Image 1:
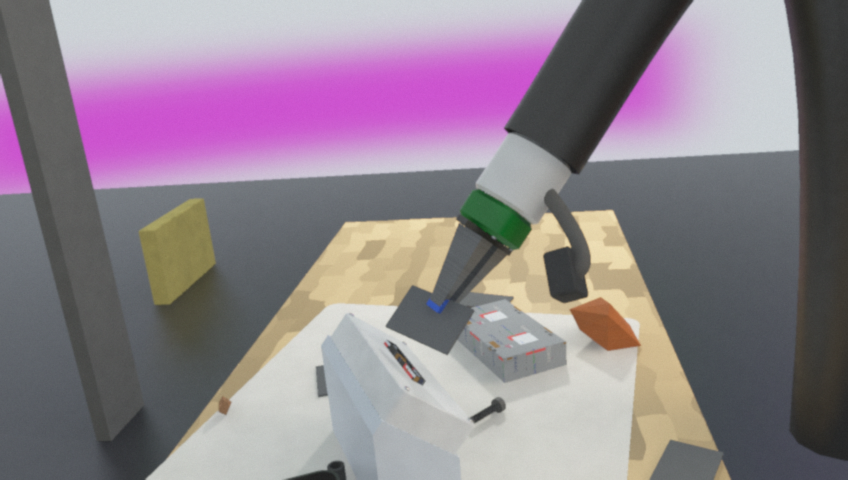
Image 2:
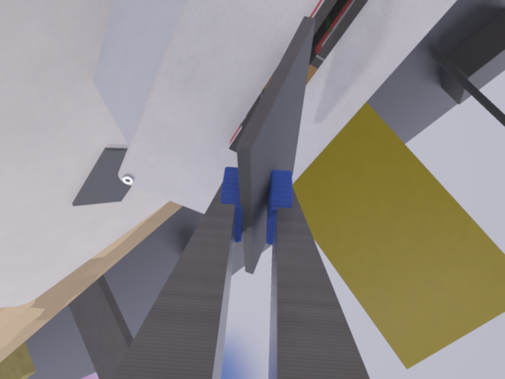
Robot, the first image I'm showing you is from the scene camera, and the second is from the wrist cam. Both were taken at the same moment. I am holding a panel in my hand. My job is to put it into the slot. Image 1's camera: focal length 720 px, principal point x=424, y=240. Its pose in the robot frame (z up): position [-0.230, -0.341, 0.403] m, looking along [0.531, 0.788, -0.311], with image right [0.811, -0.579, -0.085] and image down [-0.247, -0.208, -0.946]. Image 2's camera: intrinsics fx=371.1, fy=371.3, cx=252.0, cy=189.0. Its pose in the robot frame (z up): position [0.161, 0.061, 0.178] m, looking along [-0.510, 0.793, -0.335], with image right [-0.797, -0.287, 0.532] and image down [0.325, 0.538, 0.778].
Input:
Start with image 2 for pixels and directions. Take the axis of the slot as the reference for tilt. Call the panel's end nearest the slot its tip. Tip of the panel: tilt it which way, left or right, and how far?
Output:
19° to the left
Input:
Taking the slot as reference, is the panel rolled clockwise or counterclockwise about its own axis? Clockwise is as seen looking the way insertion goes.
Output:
counterclockwise
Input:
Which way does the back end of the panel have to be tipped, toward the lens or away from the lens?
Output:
Toward the lens
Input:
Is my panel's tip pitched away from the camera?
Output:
No.
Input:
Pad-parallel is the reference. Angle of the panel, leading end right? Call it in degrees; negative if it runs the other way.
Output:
18
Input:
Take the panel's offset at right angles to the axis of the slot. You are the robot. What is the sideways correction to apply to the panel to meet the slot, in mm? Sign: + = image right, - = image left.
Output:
-2.9 mm
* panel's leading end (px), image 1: x=415, y=340
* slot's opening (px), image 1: x=405, y=359
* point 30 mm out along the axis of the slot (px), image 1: x=423, y=330
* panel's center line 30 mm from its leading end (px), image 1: x=433, y=312
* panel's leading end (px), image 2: x=297, y=113
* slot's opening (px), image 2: x=288, y=84
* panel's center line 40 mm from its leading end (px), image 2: x=255, y=208
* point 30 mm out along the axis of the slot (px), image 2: x=289, y=132
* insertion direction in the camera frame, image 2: [0.06, -0.71, 0.71]
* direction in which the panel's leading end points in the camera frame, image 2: [0.36, -0.79, 0.50]
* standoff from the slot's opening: 18.9 mm
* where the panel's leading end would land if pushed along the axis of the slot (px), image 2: x=296, y=84
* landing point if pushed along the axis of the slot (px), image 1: x=403, y=358
